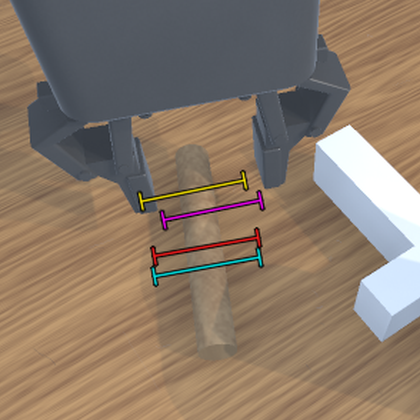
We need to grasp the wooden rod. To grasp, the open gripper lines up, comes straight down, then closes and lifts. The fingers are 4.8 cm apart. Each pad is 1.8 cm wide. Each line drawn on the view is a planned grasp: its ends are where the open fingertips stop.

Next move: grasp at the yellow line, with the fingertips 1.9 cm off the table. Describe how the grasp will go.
The fingers miss it, and close on air.
